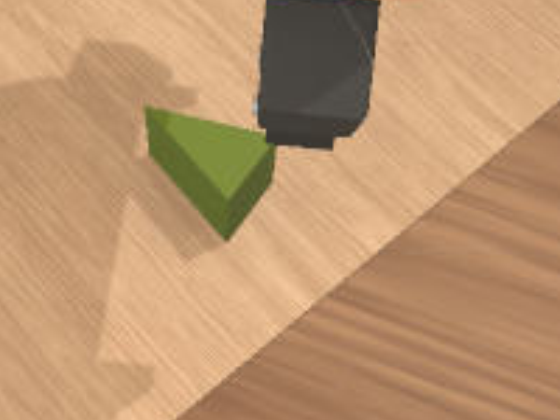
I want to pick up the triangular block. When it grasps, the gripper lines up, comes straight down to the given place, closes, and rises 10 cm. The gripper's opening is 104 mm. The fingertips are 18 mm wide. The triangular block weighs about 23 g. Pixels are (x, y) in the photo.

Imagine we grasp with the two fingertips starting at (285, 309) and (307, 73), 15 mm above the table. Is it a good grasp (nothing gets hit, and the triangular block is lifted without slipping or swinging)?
No.
